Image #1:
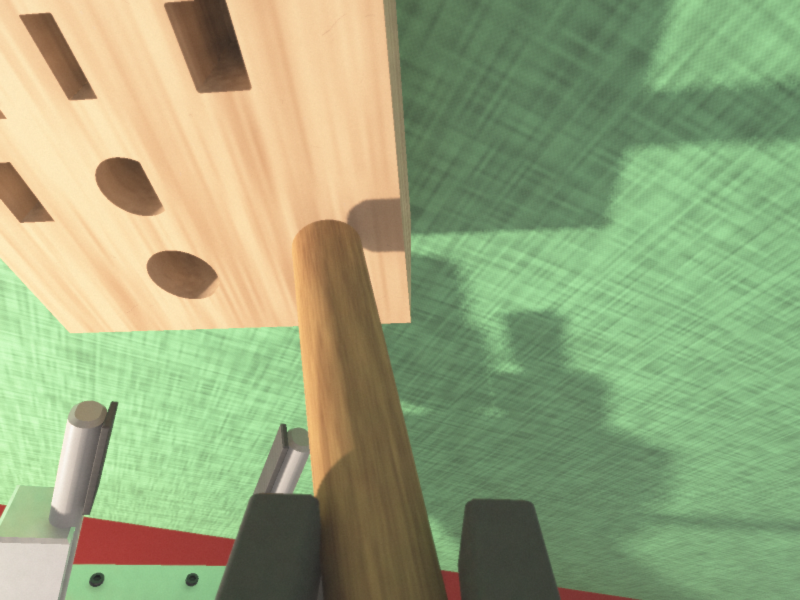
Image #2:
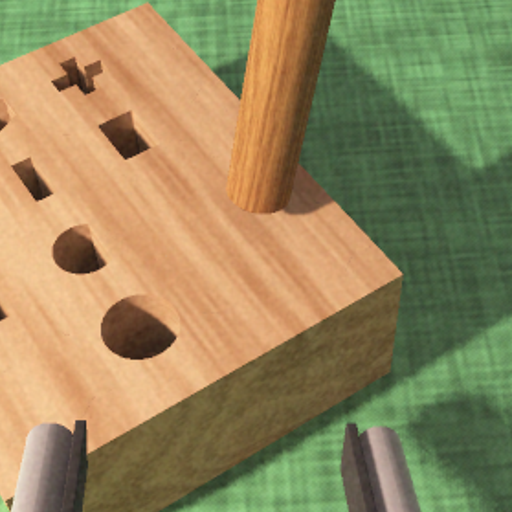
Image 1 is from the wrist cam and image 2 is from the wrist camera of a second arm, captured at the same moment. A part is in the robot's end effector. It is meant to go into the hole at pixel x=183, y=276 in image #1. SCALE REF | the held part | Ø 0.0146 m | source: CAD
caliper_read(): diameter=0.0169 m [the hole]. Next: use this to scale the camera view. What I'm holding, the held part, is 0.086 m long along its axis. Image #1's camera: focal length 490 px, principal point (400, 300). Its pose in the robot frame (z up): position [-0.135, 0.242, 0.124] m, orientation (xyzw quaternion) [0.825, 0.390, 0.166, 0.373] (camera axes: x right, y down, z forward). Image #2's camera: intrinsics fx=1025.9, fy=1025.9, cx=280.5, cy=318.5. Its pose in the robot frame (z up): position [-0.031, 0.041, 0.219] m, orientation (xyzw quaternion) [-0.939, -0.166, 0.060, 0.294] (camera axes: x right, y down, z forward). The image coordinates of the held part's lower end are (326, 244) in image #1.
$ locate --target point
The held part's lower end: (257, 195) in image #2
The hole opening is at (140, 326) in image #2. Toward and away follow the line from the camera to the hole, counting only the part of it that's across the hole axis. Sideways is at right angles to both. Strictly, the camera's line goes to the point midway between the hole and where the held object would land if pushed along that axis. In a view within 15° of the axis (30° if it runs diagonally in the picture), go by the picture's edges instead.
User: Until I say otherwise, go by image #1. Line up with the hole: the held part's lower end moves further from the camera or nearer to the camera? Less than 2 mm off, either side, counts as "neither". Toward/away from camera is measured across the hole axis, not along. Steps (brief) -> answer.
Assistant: Image #1: tip at (326, 244), hole at (183, 276)
Image #2: tip at (257, 195), hole at (140, 326)
Let g be the gap along the axis, d the offset away from image #1's camera, and s the offset to the right in image #1
s ≈ 27.4 mm
In image #1 it looks -17.0 mm out along the axis: 0.77 g + 0.63 d - 0.09 s = -17.0
In image #2 it looks 23.1 mm out along the axis: 0.58 g - 0.8 d - 0.14 s = 23.1
Solving: g = 5.4 mm, d = -29.7 mm
Final answer: Further
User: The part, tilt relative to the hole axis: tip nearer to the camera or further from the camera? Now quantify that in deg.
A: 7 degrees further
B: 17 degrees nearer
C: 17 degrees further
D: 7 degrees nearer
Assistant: A
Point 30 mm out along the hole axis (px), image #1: (137, 381)
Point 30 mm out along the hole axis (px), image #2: (120, 236)
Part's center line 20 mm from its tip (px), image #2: (271, 124)
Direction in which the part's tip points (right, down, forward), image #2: [-0.17, 0.67, 0.72]
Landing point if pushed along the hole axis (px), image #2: (258, 210)
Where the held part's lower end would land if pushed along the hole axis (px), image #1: (329, 228)
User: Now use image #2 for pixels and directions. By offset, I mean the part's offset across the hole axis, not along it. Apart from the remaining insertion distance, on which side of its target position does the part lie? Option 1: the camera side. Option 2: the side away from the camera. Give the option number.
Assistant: 2
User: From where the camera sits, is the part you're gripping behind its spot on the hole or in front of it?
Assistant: Behind
